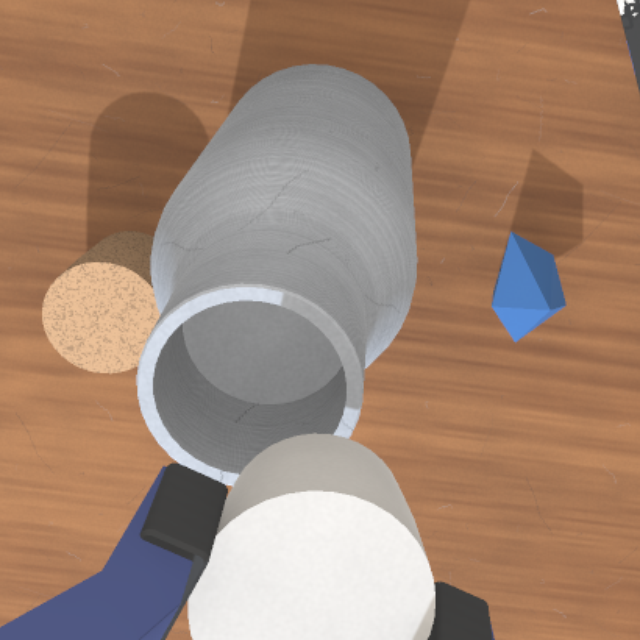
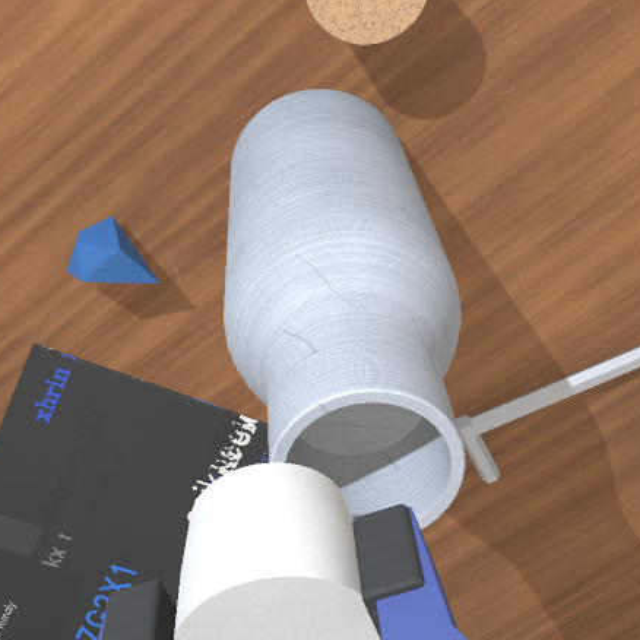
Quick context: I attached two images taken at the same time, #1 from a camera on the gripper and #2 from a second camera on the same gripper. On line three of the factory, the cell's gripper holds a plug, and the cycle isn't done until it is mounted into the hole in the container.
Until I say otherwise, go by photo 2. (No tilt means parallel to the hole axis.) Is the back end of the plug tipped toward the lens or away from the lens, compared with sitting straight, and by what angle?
Away from the lens, 7°

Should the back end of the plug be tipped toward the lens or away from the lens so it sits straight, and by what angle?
Toward the lens, 7°

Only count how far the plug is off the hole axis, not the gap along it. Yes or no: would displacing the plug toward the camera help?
No

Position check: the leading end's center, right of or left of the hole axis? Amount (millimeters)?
left, 17.9 mm

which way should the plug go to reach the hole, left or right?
right
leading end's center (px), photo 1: (315, 517)
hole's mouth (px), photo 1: (250, 390)
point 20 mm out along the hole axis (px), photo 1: (230, 458)
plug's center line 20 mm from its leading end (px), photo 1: (313, 591)
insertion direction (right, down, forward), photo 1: [-0.03, -0.27, 0.96]
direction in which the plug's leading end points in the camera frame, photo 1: [-0.09, -0.15, 0.98]
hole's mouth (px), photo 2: (367, 471)
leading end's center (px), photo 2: (269, 518)
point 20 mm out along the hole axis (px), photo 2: (381, 554)
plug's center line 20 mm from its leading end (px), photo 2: (278, 625)
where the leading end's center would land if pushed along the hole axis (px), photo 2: (268, 468)
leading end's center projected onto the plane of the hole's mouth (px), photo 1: (321, 469)
